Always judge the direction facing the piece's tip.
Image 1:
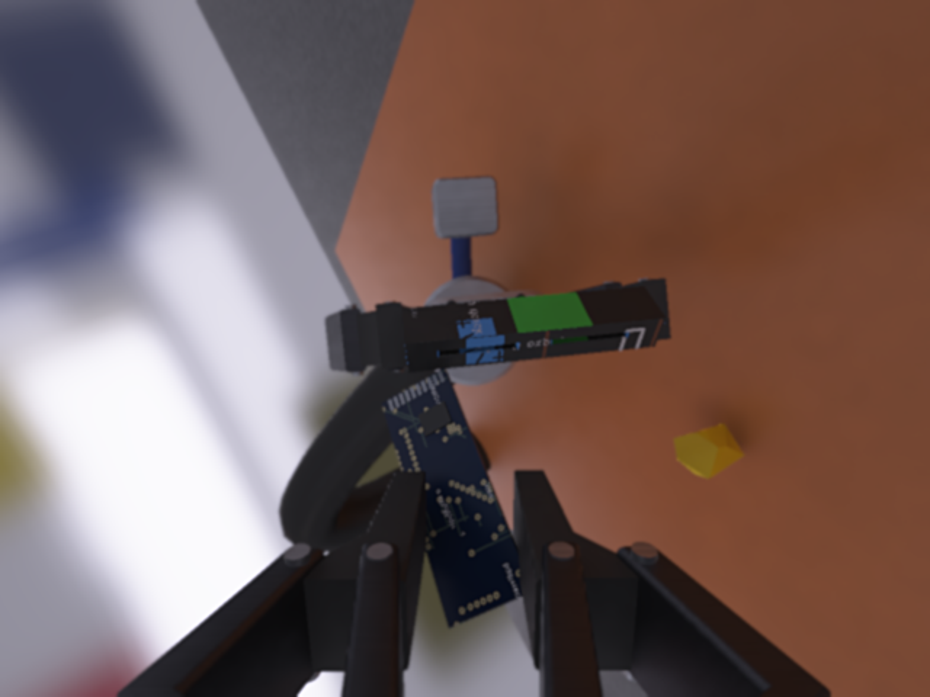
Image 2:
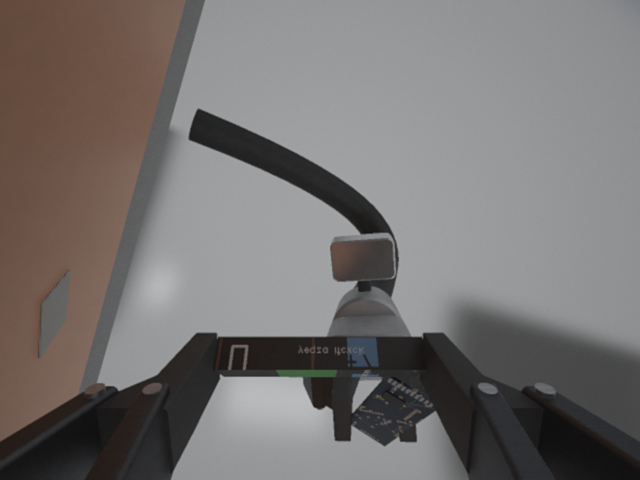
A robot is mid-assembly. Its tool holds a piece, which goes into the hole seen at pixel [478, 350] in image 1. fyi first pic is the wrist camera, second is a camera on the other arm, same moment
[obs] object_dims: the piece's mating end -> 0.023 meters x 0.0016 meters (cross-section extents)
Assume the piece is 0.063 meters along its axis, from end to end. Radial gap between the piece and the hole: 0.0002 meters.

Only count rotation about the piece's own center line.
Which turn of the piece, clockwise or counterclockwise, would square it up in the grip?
counterclockwise
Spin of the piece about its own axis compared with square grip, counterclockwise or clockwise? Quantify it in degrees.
clockwise, 25°
